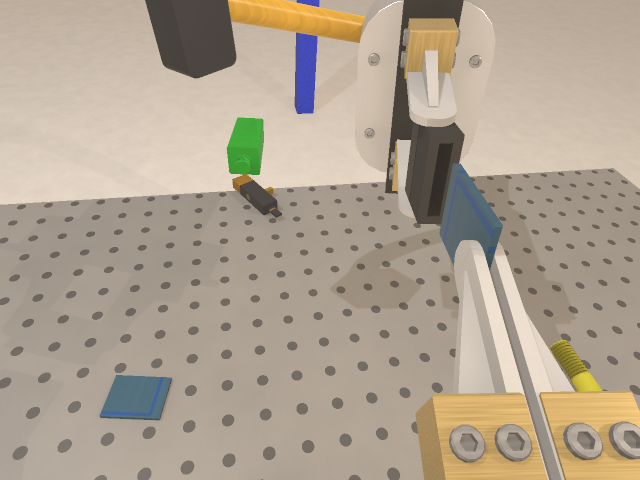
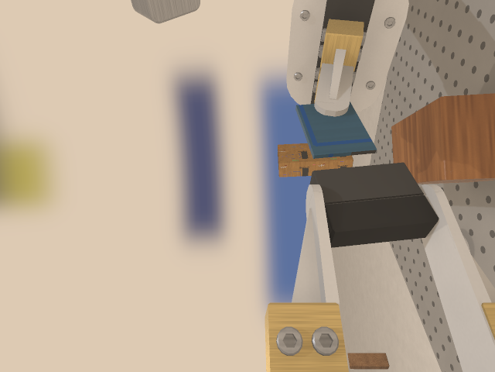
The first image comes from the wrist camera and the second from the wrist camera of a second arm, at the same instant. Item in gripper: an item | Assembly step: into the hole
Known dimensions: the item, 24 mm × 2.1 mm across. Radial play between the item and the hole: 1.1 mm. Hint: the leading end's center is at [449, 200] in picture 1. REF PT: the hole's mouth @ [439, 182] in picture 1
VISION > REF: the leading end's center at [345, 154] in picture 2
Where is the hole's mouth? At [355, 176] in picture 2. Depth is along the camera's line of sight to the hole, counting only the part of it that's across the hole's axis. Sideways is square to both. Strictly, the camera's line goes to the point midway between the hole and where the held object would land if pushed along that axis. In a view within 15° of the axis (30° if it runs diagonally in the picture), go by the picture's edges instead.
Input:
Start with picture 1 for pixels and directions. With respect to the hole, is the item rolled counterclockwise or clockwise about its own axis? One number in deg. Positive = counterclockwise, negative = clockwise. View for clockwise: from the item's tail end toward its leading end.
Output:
0
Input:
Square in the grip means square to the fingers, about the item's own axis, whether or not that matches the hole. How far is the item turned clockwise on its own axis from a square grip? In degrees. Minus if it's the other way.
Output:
0
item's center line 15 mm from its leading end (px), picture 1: [464, 228]
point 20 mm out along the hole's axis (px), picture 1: [457, 215]
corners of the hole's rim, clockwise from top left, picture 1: [439, 143], [453, 143], [439, 216], [426, 216]
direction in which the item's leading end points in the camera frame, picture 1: [-0.01, -0.58, 0.81]
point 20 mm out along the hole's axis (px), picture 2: [338, 139]
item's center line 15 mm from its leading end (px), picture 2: [333, 129]
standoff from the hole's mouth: 11.6 mm
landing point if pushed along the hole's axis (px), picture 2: [355, 176]
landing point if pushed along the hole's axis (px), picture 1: [439, 182]
